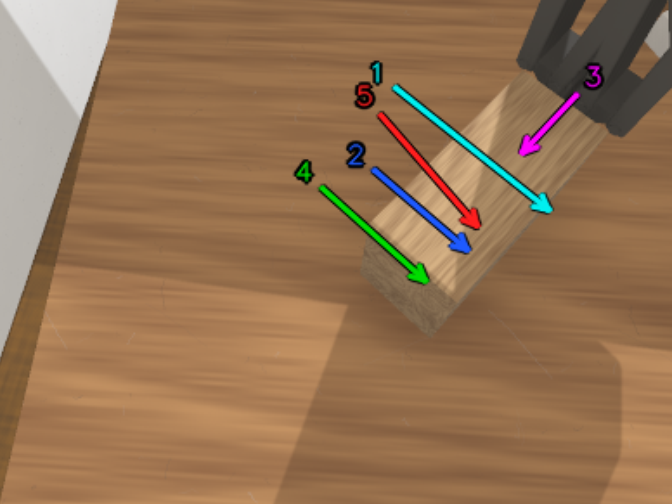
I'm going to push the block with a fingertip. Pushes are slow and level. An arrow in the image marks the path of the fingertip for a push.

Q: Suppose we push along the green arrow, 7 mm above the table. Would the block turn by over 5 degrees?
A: Yes.
